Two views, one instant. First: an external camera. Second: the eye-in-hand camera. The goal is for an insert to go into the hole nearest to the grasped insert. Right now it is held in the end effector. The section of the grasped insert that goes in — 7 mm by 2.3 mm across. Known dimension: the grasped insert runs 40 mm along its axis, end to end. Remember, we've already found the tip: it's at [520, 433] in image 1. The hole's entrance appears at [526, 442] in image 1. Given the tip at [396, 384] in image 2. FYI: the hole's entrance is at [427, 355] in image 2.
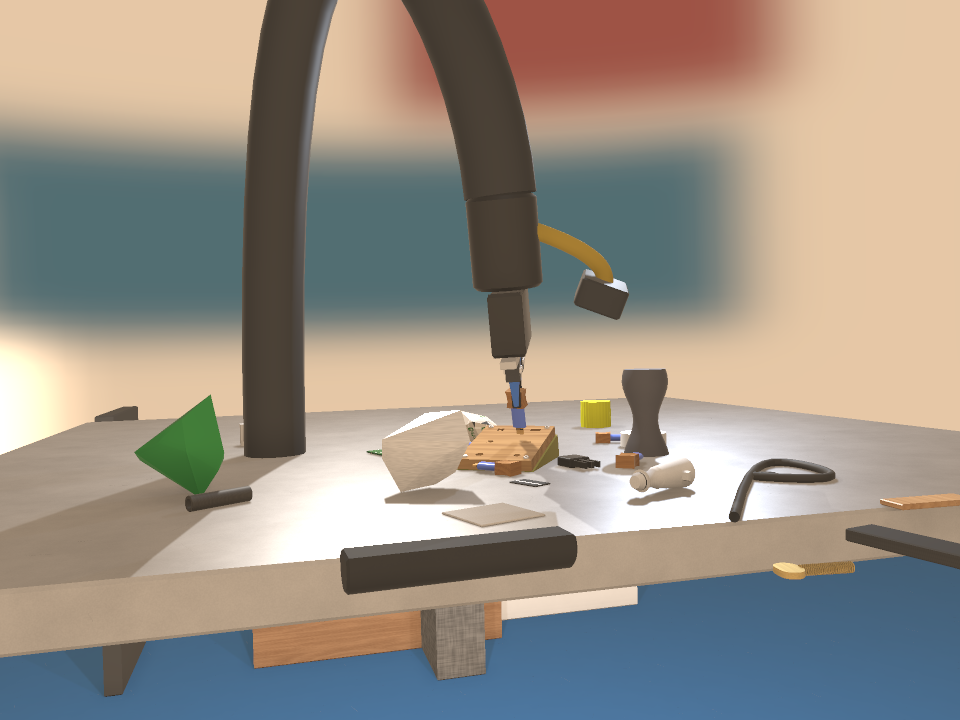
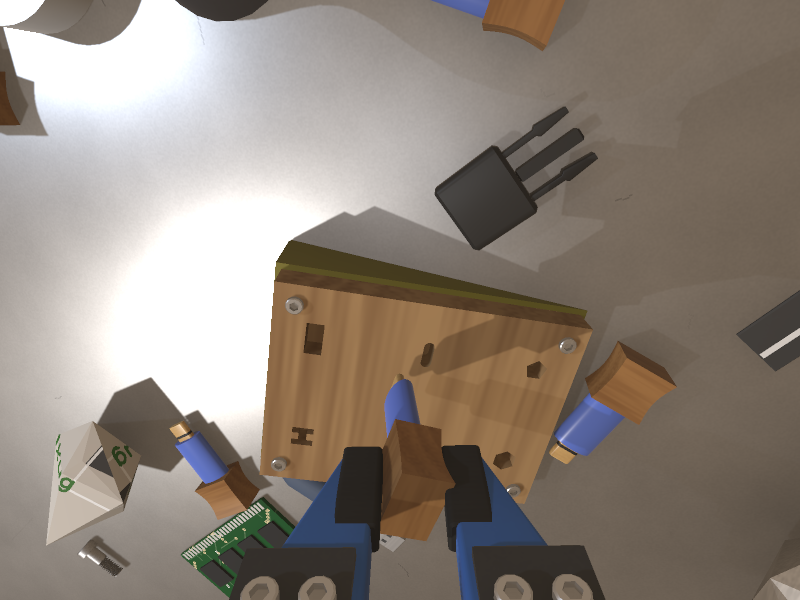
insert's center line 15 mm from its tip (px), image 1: [518, 417]
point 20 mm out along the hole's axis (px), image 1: [524, 419]
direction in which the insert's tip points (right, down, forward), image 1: [0.12, 0.95, 0.28]
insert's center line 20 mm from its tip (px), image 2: [404, 435]
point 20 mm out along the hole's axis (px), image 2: [435, 400]
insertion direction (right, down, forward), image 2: [-0.03, -0.41, 0.91]
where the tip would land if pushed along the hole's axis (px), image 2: [396, 374]
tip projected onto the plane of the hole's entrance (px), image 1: [520, 438]
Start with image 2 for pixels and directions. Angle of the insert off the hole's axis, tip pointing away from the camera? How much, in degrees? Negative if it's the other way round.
-1
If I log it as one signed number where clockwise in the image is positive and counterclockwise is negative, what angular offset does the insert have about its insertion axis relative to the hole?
9°
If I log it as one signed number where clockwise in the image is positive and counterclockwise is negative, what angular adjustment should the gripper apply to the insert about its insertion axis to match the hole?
-9°
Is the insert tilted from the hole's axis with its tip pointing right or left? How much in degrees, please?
3 deg left
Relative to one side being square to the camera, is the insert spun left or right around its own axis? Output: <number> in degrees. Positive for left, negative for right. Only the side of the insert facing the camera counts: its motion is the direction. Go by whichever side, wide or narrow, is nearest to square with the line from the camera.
-26
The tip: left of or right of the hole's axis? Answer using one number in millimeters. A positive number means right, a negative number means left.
-9.0
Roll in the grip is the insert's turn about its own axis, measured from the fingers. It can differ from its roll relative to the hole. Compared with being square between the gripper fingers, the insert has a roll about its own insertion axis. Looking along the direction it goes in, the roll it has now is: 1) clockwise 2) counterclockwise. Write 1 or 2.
1
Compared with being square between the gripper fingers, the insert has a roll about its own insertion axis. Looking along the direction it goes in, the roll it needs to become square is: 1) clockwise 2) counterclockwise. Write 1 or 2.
2
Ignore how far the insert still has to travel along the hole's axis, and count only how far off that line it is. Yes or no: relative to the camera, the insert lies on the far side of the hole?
Yes
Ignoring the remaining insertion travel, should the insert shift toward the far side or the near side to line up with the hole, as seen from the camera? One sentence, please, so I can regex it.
It should shift toward the near side.
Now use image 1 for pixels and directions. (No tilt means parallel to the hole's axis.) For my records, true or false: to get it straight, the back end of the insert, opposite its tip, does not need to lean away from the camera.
False
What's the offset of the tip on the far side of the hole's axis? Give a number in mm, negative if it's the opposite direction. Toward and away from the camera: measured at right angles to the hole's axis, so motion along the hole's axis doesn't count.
9.1
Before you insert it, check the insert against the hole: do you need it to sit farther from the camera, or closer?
Closer
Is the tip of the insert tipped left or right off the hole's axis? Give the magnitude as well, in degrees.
1 deg right
